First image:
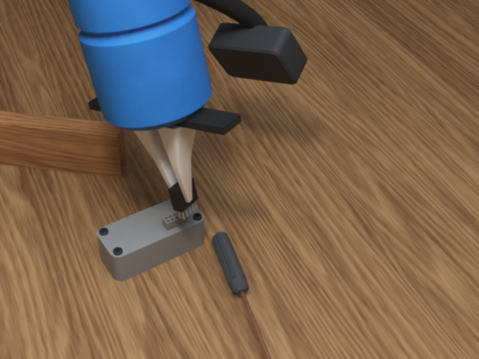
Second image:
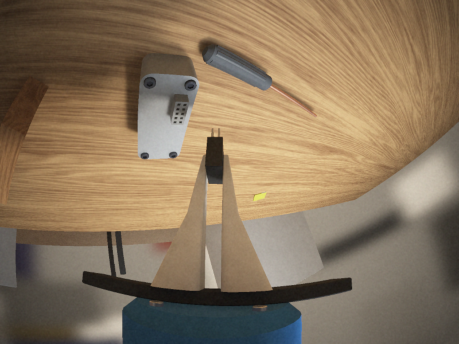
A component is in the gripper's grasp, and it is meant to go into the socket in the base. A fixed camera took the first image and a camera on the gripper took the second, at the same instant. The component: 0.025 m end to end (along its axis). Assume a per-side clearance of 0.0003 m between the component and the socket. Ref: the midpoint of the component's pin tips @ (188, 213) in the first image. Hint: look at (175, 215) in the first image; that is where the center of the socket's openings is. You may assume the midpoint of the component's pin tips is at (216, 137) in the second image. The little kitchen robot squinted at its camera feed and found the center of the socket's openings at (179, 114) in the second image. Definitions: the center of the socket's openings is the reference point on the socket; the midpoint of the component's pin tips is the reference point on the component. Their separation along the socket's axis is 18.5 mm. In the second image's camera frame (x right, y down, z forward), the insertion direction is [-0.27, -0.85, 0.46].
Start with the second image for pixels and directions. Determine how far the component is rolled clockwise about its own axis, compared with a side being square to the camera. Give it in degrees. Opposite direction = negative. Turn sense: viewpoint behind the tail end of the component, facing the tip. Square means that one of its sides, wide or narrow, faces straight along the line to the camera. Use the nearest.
-5

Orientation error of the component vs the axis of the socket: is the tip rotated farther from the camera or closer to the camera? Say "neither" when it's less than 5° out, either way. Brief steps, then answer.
Tip at (216, 137)
20 mm back along its center line: (215, 167)
If it were straight, that would be at (225, 166)
The difference has a component of 0.6 px closer to the camera
At about 0.97 px/mm, that's 0.6 / 0.97 = 0.6 mm
Its tail end leans asin(0.6 / 20) = 2° that way, so its tip points farther from the camera
Answer: neither

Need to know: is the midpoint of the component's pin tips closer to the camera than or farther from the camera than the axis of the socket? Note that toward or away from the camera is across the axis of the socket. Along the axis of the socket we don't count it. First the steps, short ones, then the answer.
The second image: tip at (216, 137), socket at (179, 114)
The first image: tip at (188, 213), socket at (175, 215)
Let g be the gap along the axis, d the offset away from the second image's camera, and s the offset to the right in the second image
s ≈ 17.5 mm
In the second image it looks 16.4 mm out along the axis: 0.68 g + 0.73 d - 0.08 s = 16.4
In the first image it looks 1.6 mm out along the axis: 0.71 g - 0.55 d - 0.44 s = 1.6
Solving: g = 18.6 mm, d = 7.1 mm
Answer: farther

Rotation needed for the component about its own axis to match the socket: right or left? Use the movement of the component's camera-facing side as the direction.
right

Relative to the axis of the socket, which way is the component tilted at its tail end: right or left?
left

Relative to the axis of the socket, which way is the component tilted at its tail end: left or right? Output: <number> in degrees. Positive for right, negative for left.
-16

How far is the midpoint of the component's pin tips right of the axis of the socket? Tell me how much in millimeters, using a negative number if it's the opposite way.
17.5

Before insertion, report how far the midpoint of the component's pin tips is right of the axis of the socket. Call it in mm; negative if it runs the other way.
17.5
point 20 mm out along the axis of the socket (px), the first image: (174, 196)
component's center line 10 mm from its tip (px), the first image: (185, 201)
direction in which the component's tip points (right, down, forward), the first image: [0.18, 0.84, 0.52]
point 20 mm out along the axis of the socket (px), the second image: (184, 139)
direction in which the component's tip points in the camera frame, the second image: [0.00, -0.87, 0.50]
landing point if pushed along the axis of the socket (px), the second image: (209, 114)
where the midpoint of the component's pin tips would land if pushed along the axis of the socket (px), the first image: (188, 231)

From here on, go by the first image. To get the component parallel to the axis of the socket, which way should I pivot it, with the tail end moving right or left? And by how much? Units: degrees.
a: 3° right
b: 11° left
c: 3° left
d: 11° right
d

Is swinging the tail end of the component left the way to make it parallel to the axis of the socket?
no

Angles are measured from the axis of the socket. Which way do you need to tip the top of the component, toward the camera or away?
toward

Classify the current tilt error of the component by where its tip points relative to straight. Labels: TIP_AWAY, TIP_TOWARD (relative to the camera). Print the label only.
TIP_TOWARD
